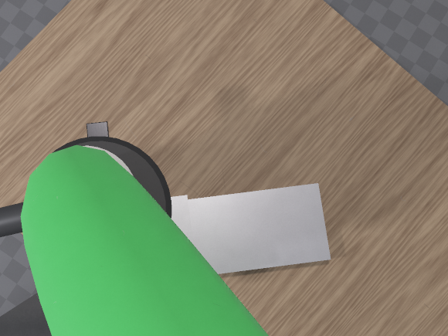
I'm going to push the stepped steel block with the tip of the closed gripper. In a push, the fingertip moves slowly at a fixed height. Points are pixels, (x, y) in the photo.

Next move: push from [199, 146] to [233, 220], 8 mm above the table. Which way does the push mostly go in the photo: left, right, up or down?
down

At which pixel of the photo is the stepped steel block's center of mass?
[207, 235]

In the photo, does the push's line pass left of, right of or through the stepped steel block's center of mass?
Right of it

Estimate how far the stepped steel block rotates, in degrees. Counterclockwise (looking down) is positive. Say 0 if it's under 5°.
-27
